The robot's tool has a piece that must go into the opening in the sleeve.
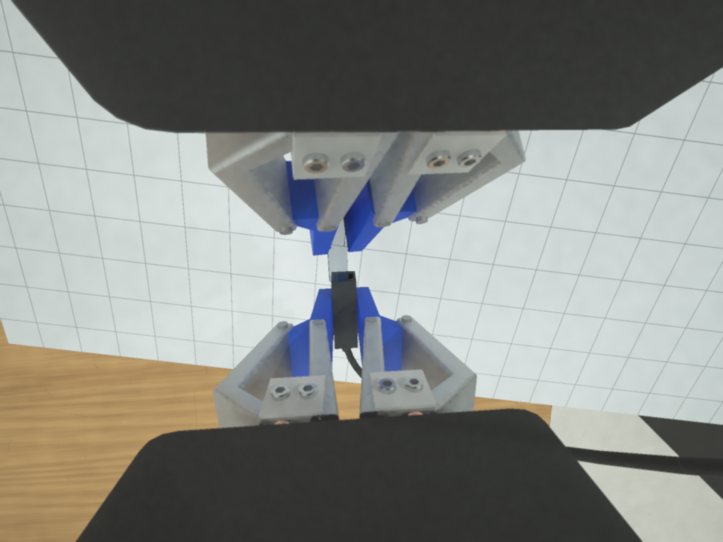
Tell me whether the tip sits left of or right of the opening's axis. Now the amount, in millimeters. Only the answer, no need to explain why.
2.5 mm left
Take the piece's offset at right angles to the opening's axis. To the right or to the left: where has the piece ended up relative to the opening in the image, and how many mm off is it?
To the left, 2.5 mm
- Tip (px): (338, 279)
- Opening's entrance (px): (343, 276)
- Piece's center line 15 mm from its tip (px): (337, 252)
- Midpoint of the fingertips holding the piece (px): (335, 233)
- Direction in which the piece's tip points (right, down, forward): [0.02, 0.93, 0.36]
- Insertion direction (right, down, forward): [0.02, 0.93, 0.36]
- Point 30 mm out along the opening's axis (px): (341, 221)
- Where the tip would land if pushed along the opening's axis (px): (338, 280)
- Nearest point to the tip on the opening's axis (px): (343, 275)
